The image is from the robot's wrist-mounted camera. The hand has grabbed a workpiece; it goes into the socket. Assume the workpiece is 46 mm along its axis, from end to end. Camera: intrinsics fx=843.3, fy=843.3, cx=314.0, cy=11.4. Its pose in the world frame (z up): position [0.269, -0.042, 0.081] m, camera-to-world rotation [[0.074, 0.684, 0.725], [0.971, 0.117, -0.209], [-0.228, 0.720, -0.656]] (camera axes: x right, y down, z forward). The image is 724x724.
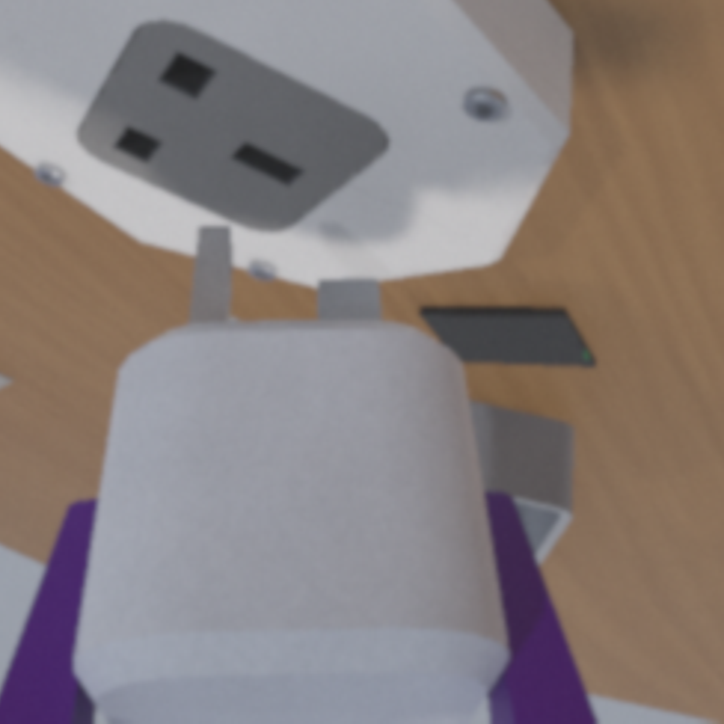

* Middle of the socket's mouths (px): (221, 142)
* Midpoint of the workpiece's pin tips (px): (291, 284)
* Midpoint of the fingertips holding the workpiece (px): (292, 502)
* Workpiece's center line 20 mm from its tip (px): (292, 438)
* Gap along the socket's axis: 14.7 mm
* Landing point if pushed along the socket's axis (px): (316, 191)
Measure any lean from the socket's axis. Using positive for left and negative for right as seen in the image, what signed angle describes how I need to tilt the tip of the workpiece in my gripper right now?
-13°
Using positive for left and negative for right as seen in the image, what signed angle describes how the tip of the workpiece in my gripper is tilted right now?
13°
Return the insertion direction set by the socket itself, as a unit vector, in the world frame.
[0.00, 0.00, -1.00]
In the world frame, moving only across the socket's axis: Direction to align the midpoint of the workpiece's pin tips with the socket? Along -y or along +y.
-y
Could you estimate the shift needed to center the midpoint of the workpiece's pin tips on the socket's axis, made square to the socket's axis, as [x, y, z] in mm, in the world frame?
[-9.1, -13.2, 0.0]
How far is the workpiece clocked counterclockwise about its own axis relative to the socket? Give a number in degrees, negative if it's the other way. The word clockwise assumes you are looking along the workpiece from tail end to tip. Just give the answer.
27
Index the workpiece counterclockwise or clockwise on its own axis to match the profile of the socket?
Clockwise
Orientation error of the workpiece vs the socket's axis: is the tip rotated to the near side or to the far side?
Far side
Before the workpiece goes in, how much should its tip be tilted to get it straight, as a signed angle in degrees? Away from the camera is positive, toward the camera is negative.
-10°
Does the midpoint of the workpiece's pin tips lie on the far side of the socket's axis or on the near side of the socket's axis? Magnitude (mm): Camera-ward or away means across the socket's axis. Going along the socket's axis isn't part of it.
5.2 mm to the far side
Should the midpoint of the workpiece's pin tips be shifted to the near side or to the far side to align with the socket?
Near side
